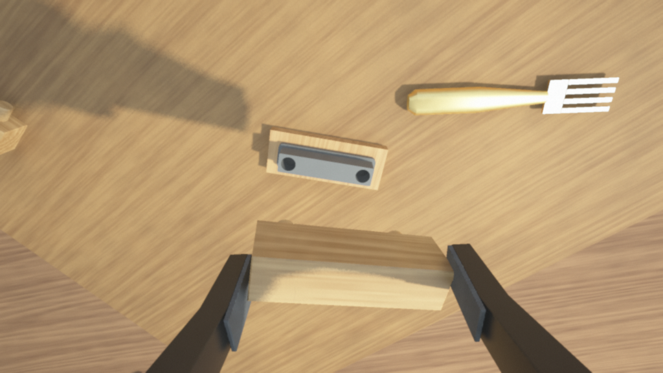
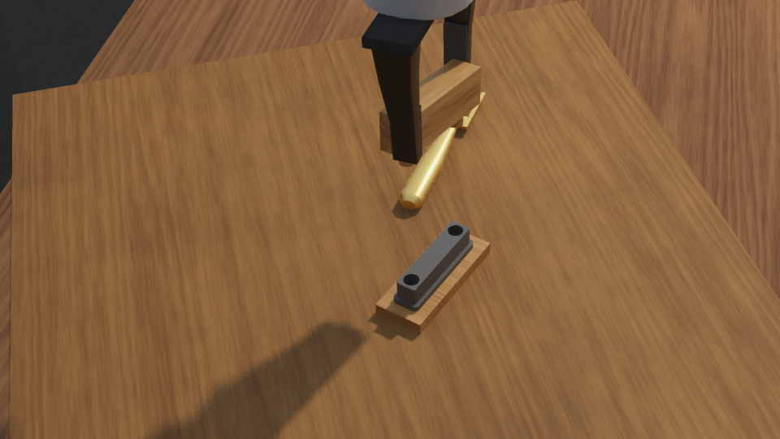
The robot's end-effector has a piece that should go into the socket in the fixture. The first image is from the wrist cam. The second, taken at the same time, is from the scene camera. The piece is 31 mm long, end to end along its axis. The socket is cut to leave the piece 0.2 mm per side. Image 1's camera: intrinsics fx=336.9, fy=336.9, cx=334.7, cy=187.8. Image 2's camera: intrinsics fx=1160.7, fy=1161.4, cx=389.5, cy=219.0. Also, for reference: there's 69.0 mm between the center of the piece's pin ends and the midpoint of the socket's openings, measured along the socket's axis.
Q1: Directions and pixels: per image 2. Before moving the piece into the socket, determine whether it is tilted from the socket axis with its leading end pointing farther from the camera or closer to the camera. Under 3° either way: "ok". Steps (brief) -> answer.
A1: Leading end at (431, 143)
30 mm back along its center line: (431, 89)
If it were straight, that would be at (430, 94)
The difference has a component of 4.8 px farther from the camera
At about 1.24 px/mm, that's 4.8 / 1.24 = 3.9 mm
Its back end leans asin(3.9 / 30) = 7° that way, so its leading end points closer to the camera
Answer: Closer

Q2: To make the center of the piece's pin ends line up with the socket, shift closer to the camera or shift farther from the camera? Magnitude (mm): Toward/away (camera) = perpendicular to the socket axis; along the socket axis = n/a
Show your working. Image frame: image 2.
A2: Image 2: leading end at (431, 143), socket at (433, 254)
Image 1: leading end at (340, 233), socket at (325, 170)
Let g be the gap along the axis, d the offset away from image 2's camera, and s the offset to the right in image 2
s ≈ 0.1 mm
In image 2 it looks 55.0 mm out along the axis: 0.72 g + 0.7 d = 55.0
In image 1 it looks 7.1 mm across the axis (right is positive): 0.9 d + 0.45 s = 7.1
Solving: g = 68.8 mm, d = 7.8 mm
Answer: Closer, 7.8 mm

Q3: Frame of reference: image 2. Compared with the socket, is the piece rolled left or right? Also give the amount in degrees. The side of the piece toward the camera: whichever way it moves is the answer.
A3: Left, 1°

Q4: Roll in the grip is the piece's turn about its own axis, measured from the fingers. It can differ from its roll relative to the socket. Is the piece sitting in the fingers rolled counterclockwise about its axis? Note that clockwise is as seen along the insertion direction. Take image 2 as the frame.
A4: No
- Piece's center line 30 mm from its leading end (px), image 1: (354, 284)
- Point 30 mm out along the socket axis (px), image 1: (324, 194)
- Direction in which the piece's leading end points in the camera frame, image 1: [-0.13, -0.42, 0.90]
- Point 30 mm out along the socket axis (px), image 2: (432, 212)
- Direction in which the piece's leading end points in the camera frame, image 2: [0.02, 0.82, 0.57]
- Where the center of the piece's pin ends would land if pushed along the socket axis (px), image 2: (433, 244)
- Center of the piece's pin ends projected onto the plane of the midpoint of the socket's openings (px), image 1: (338, 165)

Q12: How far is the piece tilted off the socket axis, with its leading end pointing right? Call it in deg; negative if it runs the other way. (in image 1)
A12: -7

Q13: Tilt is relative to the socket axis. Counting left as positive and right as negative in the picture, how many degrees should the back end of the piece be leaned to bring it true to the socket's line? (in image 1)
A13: 7°
